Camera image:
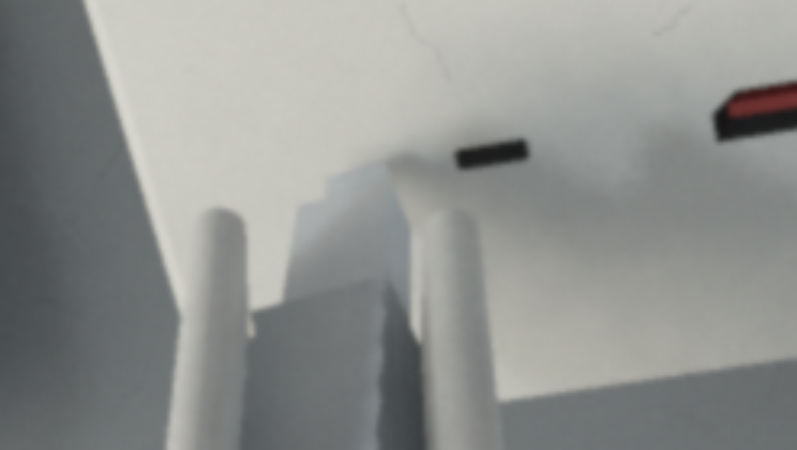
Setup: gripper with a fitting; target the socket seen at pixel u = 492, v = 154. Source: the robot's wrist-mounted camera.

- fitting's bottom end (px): (358, 174)
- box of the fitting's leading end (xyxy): [325, 159, 390, 188]
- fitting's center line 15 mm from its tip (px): (347, 300)
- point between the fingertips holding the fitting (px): (335, 317)
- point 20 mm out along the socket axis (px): (510, 322)
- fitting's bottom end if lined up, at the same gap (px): (493, 171)
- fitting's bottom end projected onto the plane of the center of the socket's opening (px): (358, 157)

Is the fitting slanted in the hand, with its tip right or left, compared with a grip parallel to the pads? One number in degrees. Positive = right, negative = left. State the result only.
4

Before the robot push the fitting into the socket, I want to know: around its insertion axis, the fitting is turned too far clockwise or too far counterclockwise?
Too far counterclockwise

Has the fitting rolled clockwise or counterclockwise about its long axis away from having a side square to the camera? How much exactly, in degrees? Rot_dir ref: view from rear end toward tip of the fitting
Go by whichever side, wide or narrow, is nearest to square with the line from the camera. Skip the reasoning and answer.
25° counterclockwise

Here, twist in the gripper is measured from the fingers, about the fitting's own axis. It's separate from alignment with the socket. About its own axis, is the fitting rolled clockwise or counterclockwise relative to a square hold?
counterclockwise

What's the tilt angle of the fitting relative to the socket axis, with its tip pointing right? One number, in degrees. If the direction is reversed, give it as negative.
3

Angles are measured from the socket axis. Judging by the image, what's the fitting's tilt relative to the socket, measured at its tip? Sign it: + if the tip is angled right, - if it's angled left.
3°
